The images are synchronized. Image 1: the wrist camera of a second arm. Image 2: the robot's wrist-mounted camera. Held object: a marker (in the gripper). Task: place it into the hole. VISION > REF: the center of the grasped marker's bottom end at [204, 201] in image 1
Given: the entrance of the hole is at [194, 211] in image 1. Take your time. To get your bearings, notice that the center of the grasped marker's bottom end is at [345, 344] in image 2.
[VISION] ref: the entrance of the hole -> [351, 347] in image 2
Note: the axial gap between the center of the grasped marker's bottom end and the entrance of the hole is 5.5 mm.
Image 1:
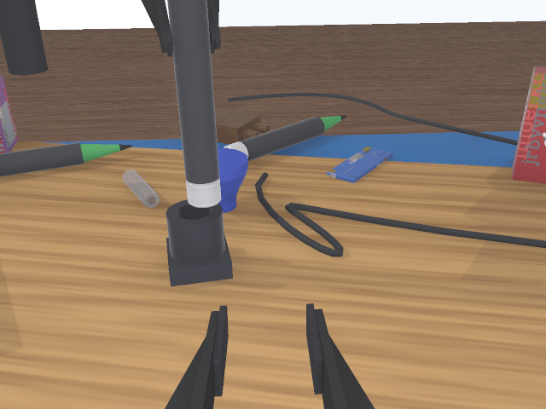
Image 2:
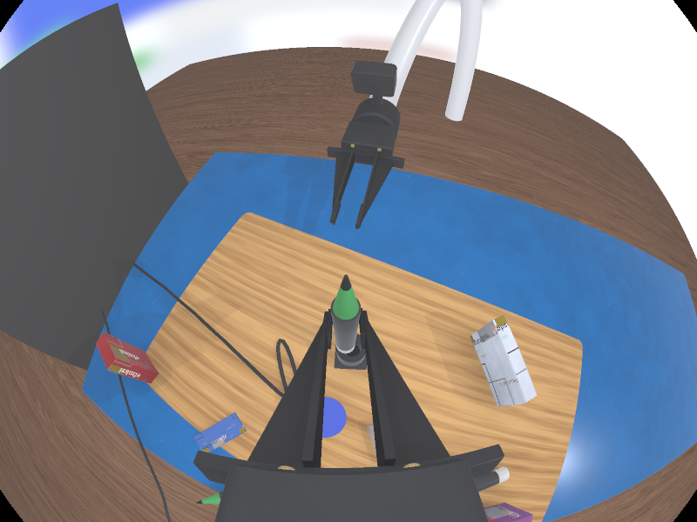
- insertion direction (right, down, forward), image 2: [-0.01, 0.53, 0.85]
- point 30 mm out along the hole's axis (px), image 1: [189, 156]
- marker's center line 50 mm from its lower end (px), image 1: [196, 104]
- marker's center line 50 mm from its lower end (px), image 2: [345, 330]
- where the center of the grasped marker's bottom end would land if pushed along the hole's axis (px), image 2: [345, 346]
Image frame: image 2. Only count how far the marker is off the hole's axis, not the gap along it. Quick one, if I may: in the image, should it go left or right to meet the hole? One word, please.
right
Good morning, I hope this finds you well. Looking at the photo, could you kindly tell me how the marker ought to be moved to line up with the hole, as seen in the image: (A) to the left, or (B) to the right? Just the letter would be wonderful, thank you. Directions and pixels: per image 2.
B
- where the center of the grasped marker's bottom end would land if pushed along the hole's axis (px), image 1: [205, 211]
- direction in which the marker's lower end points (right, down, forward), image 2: [-0.01, 0.51, 0.86]
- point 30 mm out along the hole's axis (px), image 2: [352, 339]
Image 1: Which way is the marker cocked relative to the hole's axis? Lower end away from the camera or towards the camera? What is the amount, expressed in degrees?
towards, 1°
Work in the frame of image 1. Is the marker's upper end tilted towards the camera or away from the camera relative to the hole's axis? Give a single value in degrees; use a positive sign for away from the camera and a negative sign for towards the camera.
1
